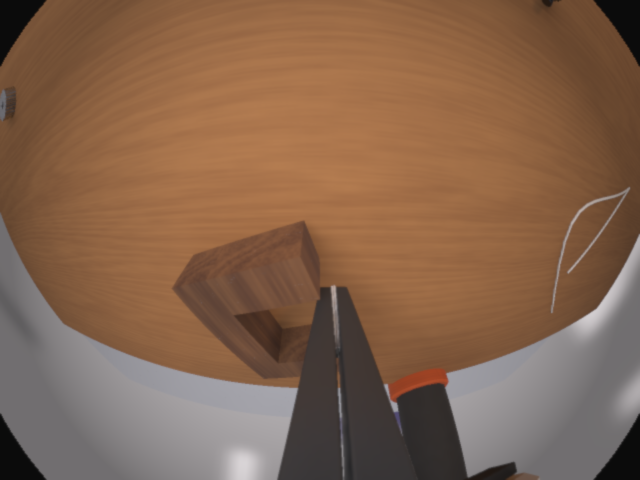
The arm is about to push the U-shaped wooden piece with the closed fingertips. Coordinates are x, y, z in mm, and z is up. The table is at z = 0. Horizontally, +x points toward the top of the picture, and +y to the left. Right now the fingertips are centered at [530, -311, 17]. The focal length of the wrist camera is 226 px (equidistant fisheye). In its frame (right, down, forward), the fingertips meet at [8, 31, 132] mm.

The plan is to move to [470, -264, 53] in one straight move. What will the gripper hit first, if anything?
Nothing

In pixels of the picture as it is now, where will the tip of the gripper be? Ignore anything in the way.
[264, 384]
